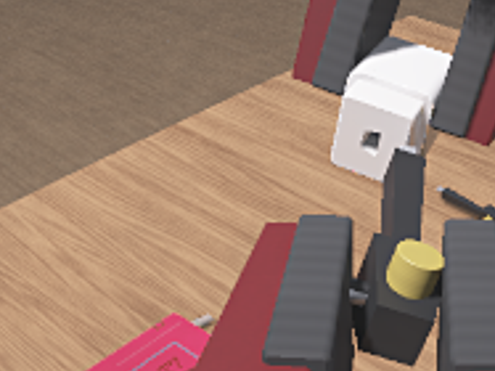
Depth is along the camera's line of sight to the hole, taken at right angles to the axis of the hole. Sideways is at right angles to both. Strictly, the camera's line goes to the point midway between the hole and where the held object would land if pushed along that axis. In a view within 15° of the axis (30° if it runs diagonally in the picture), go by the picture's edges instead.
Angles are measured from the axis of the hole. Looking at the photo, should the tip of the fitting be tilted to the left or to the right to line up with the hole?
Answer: To the right.

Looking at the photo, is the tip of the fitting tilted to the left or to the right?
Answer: To the left.

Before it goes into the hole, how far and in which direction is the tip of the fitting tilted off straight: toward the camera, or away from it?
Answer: 13° away from the camera

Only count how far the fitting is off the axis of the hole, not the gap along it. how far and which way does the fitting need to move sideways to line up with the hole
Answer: 6.0 mm left

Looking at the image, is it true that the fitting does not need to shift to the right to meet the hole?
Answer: Yes

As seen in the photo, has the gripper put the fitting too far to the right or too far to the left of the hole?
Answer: It has put it too far to the right.
